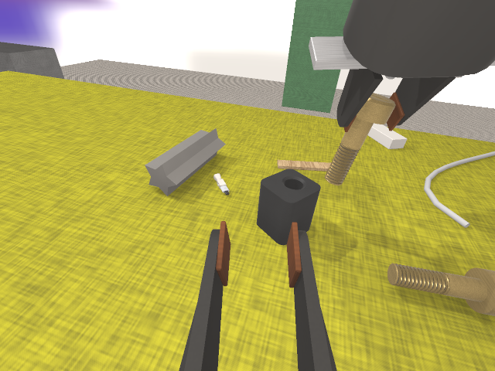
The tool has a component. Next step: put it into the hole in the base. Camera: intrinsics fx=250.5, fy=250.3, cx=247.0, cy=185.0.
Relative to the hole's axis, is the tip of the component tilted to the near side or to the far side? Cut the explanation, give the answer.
Near side

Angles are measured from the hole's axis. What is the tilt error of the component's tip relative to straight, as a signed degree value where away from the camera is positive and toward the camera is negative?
-3°

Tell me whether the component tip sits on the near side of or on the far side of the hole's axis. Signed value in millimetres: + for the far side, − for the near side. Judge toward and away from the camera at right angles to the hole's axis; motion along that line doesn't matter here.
11

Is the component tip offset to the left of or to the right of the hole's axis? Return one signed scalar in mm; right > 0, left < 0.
31

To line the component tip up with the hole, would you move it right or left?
Left

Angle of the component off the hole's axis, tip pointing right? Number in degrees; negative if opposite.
-8

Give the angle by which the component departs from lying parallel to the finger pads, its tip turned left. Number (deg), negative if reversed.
13

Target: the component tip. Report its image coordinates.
(333, 180)

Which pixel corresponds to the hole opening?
(294, 182)

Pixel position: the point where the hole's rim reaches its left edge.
(284, 180)

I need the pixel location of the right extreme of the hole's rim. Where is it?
(303, 184)

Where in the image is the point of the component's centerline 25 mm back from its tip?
(345, 155)

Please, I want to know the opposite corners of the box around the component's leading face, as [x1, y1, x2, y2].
[325, 175, 341, 185]

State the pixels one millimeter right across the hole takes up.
1.2

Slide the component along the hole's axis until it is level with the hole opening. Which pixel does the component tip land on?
(332, 184)
